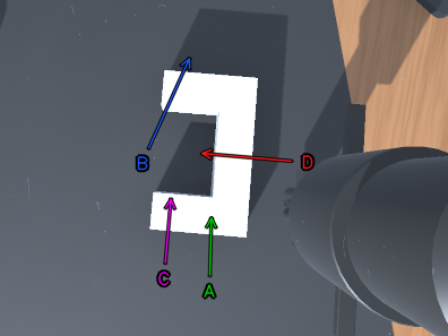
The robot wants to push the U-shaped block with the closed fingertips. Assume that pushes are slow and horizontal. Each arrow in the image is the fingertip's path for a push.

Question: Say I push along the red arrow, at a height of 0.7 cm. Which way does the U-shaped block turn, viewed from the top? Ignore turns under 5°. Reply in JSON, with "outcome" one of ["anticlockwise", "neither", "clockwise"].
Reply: {"outcome": "neither"}

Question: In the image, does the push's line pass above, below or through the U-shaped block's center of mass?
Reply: Through it

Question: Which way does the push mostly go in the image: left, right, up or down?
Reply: left

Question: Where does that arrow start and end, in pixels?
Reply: From (291, 161) to (202, 153)
